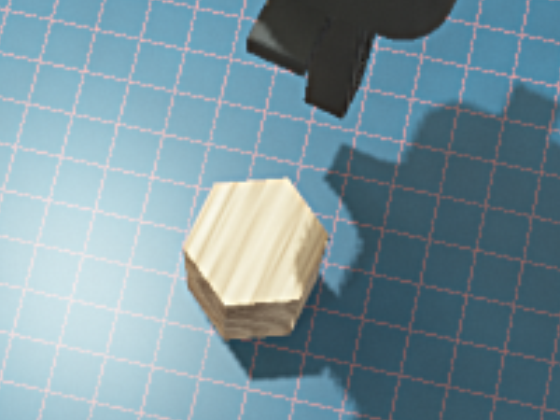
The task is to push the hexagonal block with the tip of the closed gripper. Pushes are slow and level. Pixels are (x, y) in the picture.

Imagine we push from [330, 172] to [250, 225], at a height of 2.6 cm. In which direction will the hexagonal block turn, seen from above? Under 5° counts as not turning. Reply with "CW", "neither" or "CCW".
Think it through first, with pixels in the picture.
In the picture, it goes mostly left.
The center of mass is at [254, 263]. Projected to the push's height, it's at [254, 256].
The push's line passes above the center of mass.
Pushing left, above the center of mass, turns it counterclockwise.
Answer: CCW
